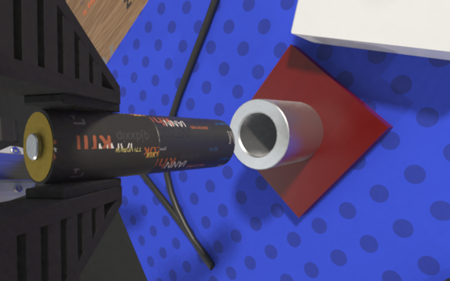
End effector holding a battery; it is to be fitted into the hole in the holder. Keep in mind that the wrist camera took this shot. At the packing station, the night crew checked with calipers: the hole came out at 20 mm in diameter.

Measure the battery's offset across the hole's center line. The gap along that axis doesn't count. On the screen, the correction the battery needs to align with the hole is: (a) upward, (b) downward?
(a) upward
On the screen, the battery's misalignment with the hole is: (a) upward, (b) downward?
(b) downward
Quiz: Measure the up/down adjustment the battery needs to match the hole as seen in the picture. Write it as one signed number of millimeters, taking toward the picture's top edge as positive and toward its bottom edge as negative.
+2.2 mm
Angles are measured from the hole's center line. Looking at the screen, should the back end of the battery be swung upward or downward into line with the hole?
downward
